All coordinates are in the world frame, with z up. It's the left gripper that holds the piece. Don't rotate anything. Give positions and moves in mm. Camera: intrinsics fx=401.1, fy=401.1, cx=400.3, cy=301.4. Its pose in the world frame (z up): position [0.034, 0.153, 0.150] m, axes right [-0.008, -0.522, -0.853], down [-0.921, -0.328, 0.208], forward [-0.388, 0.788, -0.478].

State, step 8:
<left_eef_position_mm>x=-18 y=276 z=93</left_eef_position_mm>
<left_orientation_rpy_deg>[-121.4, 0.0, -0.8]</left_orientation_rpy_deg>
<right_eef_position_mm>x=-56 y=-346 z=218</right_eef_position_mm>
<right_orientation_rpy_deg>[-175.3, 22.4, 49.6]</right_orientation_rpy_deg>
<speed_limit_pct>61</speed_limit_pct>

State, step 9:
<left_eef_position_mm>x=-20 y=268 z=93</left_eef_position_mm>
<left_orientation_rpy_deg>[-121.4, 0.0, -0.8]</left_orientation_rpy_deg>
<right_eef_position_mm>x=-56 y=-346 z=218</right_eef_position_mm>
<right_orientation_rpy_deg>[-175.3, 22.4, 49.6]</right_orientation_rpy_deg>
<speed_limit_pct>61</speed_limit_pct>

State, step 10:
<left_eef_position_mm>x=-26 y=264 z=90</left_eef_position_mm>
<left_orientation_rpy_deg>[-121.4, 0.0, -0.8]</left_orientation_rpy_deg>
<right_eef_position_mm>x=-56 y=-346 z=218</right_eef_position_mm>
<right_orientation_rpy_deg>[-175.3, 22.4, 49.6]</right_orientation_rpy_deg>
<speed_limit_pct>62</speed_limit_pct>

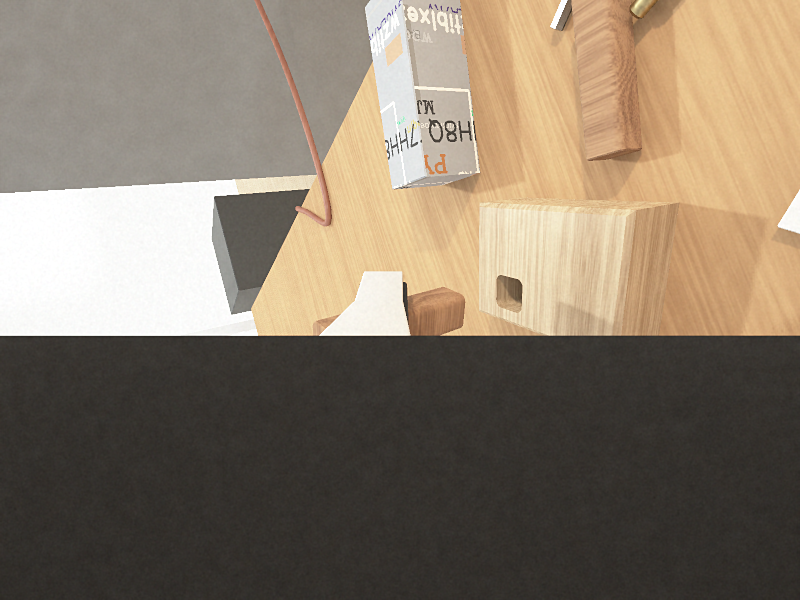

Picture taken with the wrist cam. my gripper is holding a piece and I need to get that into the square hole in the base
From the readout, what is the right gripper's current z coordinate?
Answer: 218 mm
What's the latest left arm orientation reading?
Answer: [-121.4, 0.0, -0.8]
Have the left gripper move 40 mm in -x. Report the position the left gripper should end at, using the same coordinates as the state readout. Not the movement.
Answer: x=-66 y=264 z=90
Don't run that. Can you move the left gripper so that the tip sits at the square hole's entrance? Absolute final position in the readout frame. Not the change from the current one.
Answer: x=-27 y=264 z=60
